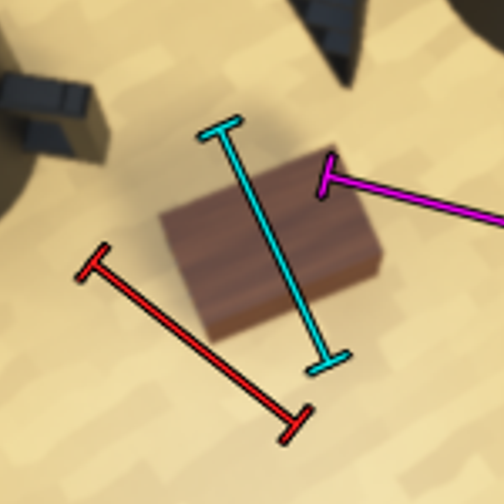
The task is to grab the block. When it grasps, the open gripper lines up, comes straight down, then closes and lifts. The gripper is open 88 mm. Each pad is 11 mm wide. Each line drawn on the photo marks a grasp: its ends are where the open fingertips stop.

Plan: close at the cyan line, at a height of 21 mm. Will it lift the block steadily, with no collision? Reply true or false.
true
